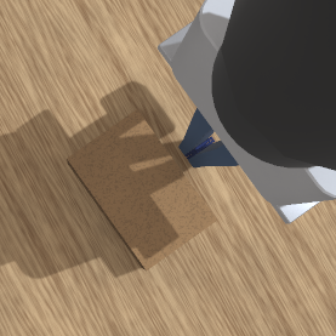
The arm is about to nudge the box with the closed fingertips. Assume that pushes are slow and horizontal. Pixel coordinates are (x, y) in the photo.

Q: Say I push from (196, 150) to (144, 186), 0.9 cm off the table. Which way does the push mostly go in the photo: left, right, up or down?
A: left

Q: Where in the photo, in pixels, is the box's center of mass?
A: (139, 190)

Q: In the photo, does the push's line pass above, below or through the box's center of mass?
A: Through it

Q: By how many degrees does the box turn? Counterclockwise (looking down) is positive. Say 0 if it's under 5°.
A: 0
